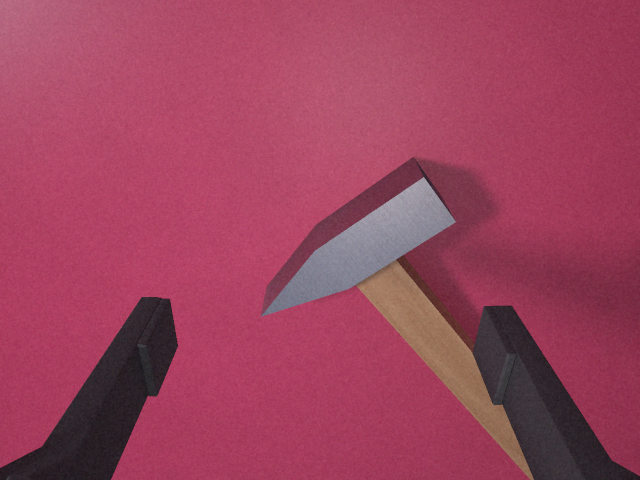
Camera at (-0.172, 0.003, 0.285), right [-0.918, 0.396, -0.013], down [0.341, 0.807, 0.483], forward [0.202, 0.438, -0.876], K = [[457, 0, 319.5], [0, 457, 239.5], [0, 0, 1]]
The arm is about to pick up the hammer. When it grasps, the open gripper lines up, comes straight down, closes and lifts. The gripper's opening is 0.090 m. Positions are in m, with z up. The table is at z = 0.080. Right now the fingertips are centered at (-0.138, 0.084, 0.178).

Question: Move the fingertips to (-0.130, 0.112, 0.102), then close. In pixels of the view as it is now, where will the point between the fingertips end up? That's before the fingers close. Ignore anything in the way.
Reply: (334, 270)

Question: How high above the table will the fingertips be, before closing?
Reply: 0.022 m

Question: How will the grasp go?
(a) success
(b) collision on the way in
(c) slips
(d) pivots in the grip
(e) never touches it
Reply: a
